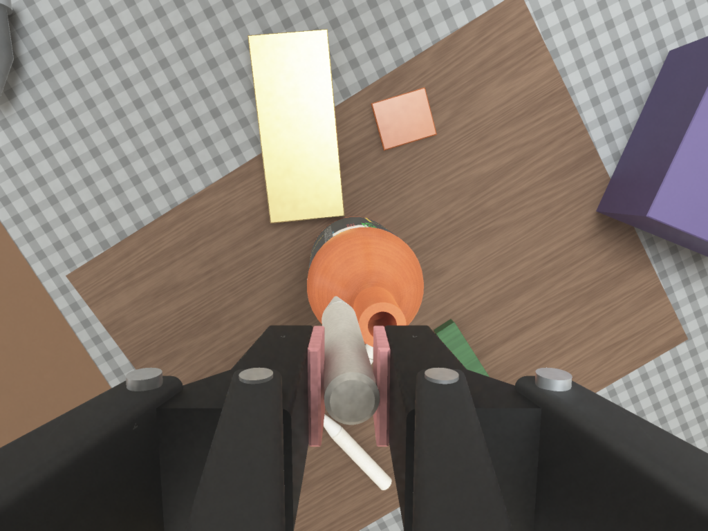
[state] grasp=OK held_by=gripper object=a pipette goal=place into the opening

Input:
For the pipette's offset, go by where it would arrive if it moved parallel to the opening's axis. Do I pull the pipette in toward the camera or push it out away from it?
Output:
Push it out away from the camera, 14 mm.
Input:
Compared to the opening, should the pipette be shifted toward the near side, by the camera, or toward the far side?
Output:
Toward the far side, 14 mm.
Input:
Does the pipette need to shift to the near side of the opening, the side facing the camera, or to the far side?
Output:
far
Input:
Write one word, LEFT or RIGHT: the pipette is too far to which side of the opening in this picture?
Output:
LEFT
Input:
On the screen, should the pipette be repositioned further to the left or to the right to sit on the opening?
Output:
It should be repositioned further to the right.
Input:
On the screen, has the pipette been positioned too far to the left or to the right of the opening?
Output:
It has been positioned too far to the left.
